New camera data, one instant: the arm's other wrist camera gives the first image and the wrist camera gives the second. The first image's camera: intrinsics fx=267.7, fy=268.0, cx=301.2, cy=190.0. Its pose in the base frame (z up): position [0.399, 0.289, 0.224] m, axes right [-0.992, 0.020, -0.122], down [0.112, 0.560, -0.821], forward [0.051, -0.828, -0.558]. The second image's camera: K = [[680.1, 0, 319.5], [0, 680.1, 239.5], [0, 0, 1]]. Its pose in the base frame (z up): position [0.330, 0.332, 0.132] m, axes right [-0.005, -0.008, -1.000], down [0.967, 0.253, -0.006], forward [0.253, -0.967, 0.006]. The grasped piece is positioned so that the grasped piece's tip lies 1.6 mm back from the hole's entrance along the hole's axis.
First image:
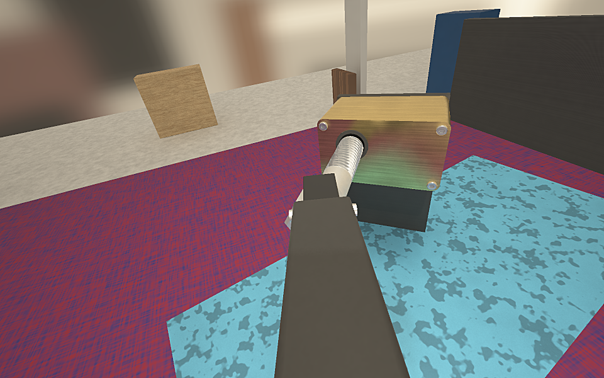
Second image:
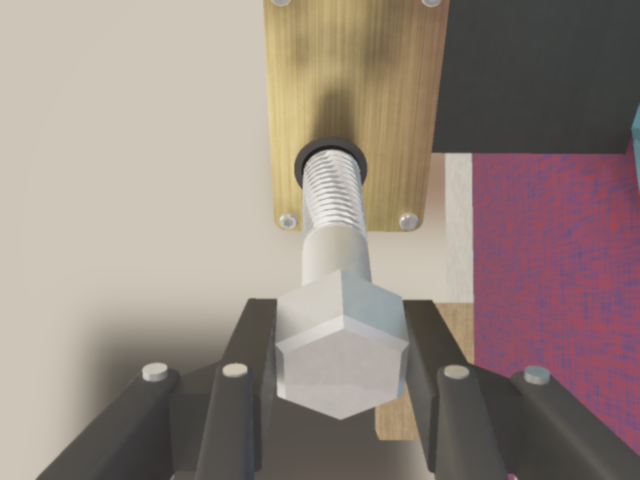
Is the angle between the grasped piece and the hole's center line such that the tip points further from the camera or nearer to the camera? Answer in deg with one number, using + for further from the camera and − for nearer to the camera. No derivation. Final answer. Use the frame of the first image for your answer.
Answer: 0
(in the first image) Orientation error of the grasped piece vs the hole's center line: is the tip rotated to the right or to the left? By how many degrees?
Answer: left, 2°
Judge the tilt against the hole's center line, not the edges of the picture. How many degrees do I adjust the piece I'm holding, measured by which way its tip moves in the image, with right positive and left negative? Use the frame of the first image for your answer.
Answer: 2°
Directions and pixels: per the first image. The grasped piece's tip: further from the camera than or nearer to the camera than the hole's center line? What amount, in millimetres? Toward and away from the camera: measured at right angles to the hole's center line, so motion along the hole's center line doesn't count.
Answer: 0 mm
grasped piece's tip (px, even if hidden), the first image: (351, 147)
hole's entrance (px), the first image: (351, 146)
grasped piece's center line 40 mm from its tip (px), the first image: (338, 174)
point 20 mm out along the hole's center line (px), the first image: (344, 157)
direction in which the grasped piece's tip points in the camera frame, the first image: [0.34, -0.58, 0.74]
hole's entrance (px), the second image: (330, 170)
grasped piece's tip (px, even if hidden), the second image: (331, 173)
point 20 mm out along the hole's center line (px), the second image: (330, 203)
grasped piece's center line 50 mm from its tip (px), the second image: (336, 261)
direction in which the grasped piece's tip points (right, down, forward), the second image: [-0.01, -0.59, 0.81]
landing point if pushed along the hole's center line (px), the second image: (331, 170)
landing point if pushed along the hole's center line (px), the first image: (351, 146)
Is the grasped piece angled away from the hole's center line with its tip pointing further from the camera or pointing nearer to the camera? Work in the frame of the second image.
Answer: further
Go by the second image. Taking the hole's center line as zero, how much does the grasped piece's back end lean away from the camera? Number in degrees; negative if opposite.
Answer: -2
